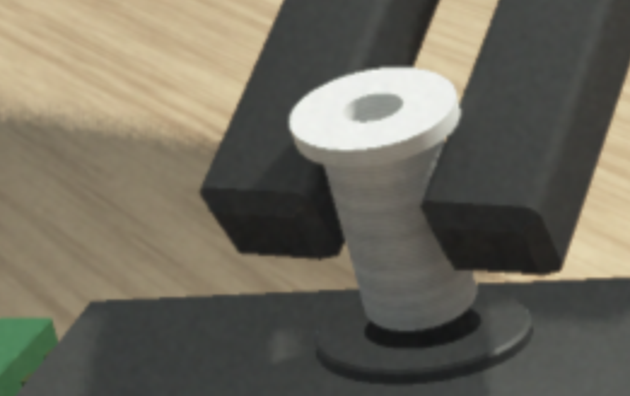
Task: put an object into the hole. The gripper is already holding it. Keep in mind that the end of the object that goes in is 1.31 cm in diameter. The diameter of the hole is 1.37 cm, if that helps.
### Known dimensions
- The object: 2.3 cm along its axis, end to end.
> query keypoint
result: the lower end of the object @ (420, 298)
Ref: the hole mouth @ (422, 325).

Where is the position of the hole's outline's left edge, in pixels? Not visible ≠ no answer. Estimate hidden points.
(363, 332)

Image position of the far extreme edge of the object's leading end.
(415, 269)

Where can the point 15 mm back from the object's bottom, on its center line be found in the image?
(391, 179)

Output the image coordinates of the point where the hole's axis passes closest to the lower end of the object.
(418, 298)

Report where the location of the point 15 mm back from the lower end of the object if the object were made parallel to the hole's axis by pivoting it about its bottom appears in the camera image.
(401, 168)

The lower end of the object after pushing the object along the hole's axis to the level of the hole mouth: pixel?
(424, 325)

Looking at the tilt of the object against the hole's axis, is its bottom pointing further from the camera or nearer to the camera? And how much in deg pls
10 degrees further

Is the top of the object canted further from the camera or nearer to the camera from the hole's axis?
nearer

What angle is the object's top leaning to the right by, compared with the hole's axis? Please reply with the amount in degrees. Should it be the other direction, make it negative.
-5

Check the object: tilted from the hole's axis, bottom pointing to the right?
yes
